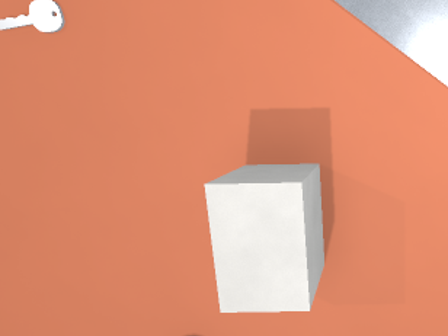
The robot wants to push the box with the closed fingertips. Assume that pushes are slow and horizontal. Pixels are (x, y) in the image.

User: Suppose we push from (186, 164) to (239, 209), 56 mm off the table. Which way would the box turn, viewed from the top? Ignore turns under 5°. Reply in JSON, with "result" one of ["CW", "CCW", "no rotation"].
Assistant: {"result": "CW"}
